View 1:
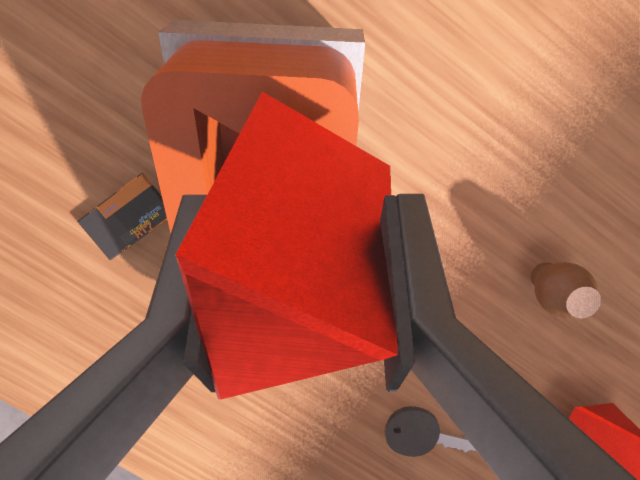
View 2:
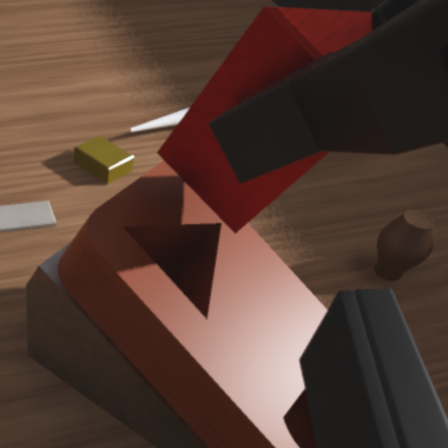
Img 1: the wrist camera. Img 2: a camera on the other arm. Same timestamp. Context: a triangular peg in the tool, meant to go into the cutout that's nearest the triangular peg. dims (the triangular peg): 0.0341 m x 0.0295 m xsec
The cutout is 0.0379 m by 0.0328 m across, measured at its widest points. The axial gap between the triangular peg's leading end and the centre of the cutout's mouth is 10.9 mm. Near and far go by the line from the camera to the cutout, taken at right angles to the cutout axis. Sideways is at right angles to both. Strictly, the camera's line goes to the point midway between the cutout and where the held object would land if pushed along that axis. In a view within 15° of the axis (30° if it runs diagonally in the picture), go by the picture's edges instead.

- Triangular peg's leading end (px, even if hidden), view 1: (309, 159)
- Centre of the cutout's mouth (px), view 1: (242, 174)
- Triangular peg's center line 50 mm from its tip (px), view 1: (270, 317)
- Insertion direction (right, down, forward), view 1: [0.03, -0.64, 0.77]
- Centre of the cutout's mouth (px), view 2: (184, 255)
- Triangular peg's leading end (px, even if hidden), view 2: (211, 179)
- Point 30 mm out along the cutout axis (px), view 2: (243, 200)
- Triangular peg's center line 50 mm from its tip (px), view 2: (321, 60)
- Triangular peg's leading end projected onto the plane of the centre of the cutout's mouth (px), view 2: (192, 199)
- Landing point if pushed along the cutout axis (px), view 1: (311, 138)

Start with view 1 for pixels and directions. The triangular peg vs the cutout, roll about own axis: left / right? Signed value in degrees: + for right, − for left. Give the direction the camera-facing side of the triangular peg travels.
-3

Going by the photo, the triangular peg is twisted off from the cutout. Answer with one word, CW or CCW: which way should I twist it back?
CW

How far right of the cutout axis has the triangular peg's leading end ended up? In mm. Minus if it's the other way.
16.2

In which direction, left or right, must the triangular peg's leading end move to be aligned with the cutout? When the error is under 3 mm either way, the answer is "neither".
Left

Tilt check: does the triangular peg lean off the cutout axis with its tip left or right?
Right

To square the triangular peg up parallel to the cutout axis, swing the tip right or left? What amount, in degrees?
Left, 4°

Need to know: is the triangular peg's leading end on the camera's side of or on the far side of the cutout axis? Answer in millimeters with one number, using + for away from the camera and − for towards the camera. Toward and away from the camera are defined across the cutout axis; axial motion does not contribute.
-15.9

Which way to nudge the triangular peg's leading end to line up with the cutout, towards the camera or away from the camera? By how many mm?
Away, 15.9 mm

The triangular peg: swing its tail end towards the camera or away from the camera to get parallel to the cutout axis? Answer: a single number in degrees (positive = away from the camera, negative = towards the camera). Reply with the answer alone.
-1
